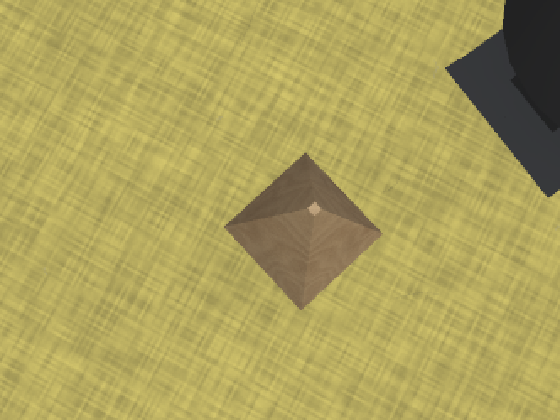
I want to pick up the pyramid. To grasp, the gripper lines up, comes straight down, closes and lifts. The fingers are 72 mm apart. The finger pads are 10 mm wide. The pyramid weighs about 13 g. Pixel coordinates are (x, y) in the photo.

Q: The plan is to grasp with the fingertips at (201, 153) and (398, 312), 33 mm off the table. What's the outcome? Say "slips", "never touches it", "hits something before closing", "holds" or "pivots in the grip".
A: holds
